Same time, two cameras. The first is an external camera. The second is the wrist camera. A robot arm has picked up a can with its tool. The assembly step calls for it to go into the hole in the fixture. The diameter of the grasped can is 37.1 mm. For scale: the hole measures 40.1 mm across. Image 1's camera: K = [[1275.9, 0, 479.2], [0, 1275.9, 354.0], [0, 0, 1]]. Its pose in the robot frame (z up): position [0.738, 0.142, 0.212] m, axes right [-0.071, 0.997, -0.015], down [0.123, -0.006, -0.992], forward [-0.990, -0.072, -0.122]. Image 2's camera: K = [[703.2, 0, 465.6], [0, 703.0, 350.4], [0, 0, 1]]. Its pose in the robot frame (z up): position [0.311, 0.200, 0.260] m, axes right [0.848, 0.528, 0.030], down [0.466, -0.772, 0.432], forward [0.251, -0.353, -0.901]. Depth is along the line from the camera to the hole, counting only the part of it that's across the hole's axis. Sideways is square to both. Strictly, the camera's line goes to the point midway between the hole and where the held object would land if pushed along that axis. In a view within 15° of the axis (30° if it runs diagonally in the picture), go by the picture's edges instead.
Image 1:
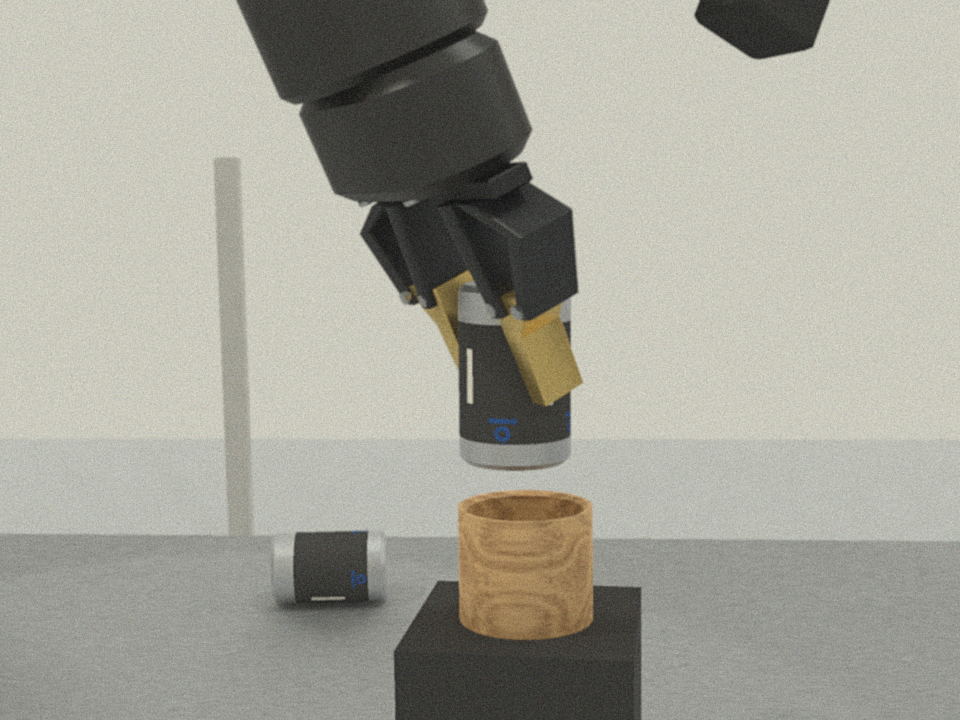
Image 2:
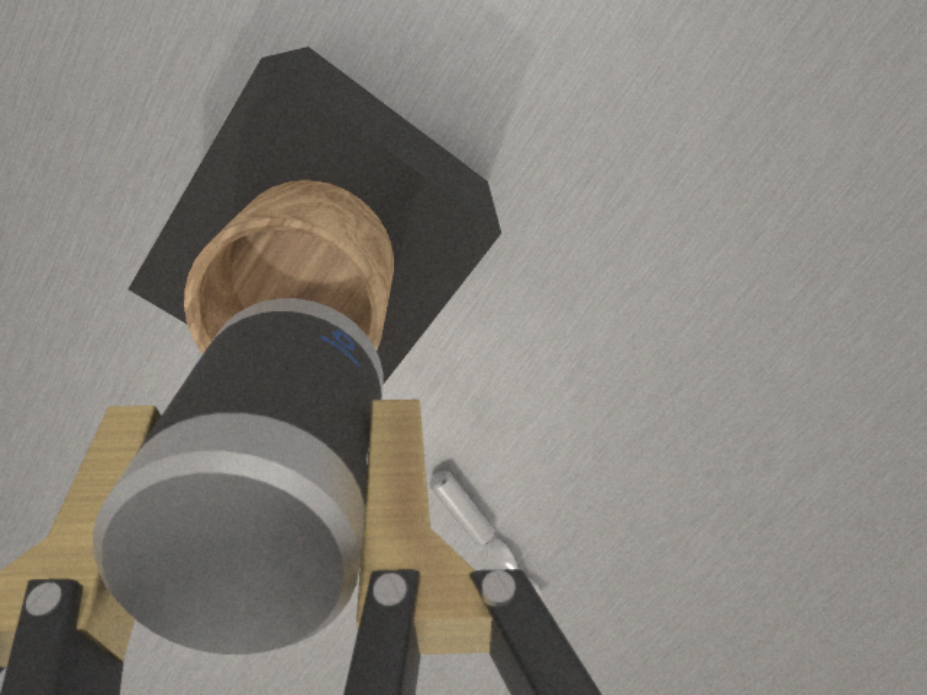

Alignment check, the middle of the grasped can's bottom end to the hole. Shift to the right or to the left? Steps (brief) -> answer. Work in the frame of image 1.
Leading end at (515, 459), hole at (525, 505)
Gap along the axis ≈ 17.5 mm
Pushed straight in, it lands at (515, 511)
Its miss has a component of 9.3 px to the left
Scale that way ≈ 2.96 px/mm
Offset = 9.3 / 2.96 = 3.1 mm
So: right

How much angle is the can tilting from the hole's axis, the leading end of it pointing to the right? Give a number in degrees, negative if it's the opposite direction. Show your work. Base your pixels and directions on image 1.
Leading end at (515, 459)
30 mm back along its center line: (514, 370)
If it were straight, that would be at (514, 370)
The difference has a component of 0.7 px to the right
At about 3.03 px/mm, that's 0.7 / 3.03 = 0.2 mm
Its rear end leans asin(0.2 / 30) = 0° that way
So: 0

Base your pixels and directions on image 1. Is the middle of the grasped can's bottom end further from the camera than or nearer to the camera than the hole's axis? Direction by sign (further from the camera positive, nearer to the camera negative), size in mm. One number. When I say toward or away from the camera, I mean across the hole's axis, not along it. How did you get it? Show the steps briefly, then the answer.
Image 1: leading end at (515, 459), hole at (525, 505)
Image 2: leading end at (297, 375), hole at (284, 315)
Let g be the gap along the axis, d the offset away from image 1's camera, and s the offset to the right in image 1
s ≈ -3.1 mm
In image 1 it looks 15.1 mm out along the axis: 0.97 g + 0.24 d = 15.1
In image 2 it looks 8.2 mm across the axis (right is positive): -1.0 d - 0.02 s = 8.2
Solving: g = 17.6 mm, d = -8.1 mm
So: -8.1
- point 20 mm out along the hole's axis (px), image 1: (524, 447)
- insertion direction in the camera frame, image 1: [0.02, 0.99, 0.12]
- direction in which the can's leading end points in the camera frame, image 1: [0.01, 0.99, 0.13]
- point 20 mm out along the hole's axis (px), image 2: (265, 352)
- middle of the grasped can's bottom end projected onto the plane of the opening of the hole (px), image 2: (311, 341)
